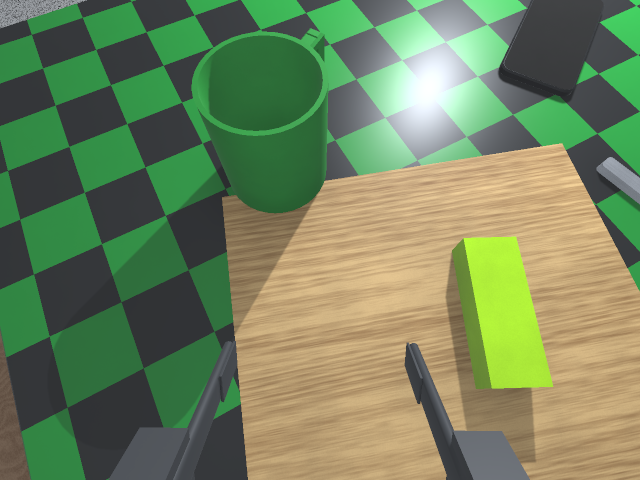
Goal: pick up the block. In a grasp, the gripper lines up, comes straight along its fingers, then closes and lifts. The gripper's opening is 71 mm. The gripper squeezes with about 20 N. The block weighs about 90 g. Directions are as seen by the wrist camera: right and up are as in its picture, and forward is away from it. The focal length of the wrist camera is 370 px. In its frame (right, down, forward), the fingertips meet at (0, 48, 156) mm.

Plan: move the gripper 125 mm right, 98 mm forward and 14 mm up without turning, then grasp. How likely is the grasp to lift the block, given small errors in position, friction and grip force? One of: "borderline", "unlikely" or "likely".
likely

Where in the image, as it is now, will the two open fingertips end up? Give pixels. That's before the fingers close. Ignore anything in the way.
(451, 289) and (554, 289)

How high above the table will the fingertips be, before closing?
25 mm
